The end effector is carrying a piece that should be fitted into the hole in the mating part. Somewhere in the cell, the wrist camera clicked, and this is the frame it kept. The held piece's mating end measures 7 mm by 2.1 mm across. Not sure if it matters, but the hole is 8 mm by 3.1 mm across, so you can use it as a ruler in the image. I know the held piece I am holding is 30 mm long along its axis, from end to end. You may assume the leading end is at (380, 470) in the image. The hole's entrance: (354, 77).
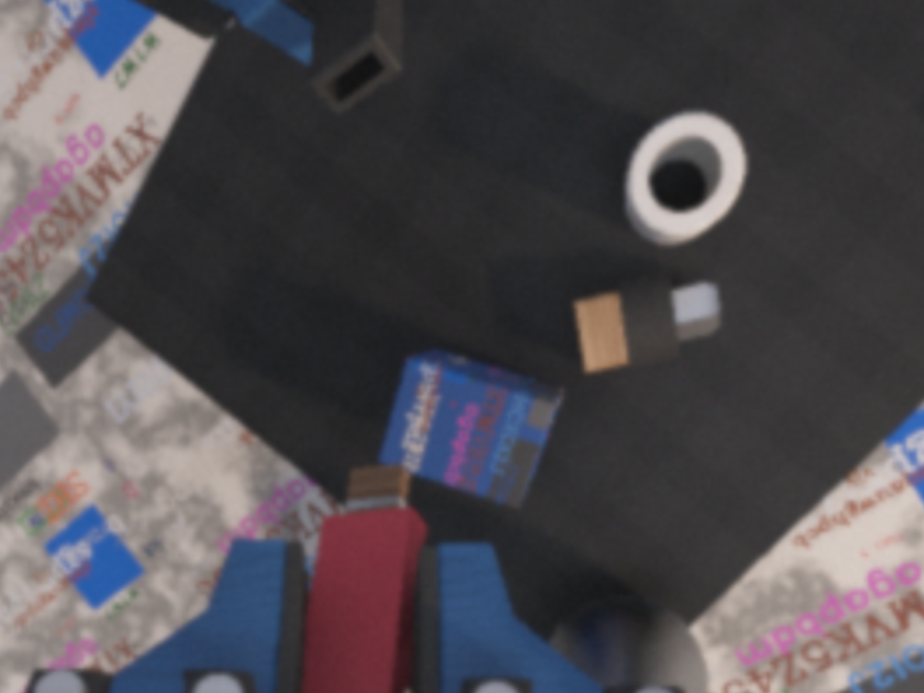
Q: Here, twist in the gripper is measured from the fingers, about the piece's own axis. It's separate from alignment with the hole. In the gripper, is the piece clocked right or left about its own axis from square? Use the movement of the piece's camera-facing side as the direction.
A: left
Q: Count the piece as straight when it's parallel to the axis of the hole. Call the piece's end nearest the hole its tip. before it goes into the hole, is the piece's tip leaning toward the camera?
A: yes
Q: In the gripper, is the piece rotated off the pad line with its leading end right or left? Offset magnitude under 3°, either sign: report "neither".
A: right
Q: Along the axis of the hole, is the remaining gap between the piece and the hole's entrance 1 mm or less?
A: no
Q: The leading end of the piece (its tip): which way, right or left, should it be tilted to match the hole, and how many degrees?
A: Left, 5°
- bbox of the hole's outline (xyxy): [323, 49, 386, 104]
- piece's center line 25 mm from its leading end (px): (355, 660)
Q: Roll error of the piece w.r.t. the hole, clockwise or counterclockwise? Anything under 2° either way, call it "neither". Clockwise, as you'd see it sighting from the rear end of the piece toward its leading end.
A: clockwise
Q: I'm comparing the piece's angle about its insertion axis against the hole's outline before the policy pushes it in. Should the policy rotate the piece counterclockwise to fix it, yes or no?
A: Yes.
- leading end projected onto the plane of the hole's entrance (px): (385, 192)
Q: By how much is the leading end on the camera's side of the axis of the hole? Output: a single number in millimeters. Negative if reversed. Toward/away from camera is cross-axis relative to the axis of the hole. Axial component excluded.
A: -17.0
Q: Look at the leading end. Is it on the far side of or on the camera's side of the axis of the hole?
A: far side
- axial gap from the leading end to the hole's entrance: 49.5 mm
